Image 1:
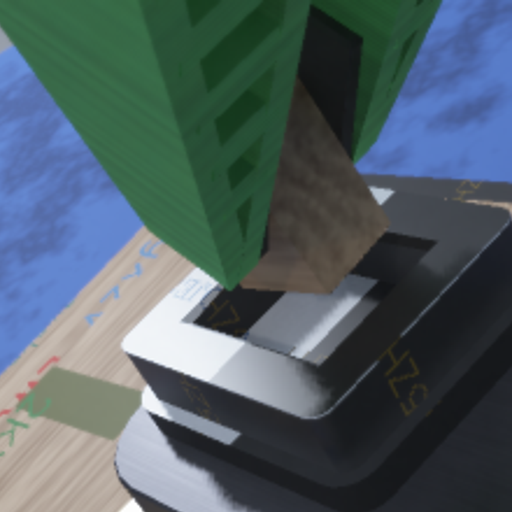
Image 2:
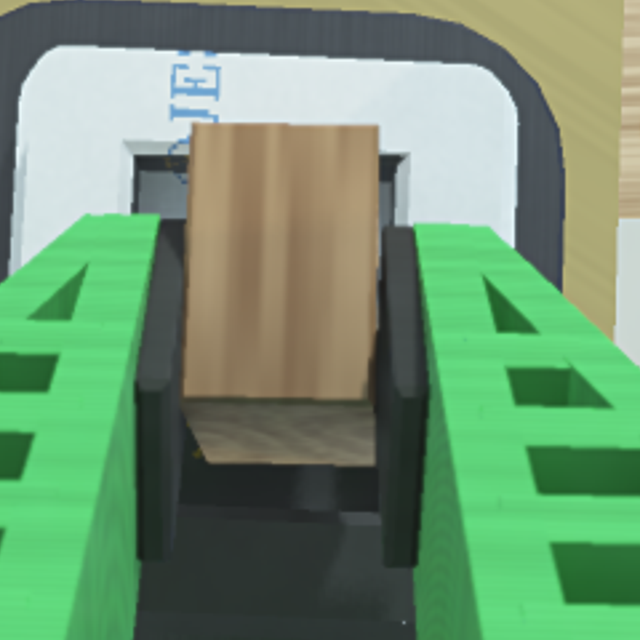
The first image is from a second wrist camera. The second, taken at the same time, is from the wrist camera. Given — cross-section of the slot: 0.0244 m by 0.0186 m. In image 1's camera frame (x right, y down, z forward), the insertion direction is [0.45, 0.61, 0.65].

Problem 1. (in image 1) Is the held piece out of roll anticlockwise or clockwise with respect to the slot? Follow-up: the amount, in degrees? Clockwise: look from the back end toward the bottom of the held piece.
1° anticlockwise
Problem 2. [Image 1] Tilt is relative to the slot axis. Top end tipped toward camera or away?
away
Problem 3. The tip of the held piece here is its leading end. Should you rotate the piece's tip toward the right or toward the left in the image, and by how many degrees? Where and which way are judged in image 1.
Toward the left, 7°
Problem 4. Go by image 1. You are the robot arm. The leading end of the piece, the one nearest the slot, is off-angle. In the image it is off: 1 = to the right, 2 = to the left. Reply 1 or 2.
1
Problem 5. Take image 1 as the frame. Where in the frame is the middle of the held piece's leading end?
(315, 259)
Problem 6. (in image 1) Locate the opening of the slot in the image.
(302, 283)
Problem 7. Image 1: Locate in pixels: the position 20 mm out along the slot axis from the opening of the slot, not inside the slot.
(225, 138)
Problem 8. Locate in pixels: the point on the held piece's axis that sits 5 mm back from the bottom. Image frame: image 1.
(292, 225)
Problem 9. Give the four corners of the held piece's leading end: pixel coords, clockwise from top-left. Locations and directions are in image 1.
(302, 224), (392, 225), (330, 297), (244, 290)
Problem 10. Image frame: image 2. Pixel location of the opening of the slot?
(257, 331)
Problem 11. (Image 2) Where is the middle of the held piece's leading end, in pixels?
(294, 341)
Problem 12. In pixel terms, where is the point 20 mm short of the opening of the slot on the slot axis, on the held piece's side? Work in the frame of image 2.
(254, 299)
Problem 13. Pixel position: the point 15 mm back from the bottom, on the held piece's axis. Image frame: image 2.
(284, 285)
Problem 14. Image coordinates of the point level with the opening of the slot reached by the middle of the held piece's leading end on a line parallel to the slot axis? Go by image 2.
(294, 343)
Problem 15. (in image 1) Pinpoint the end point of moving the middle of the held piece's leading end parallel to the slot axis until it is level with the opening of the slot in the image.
(321, 269)
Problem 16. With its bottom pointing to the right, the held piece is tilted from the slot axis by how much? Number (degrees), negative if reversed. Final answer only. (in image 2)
+3
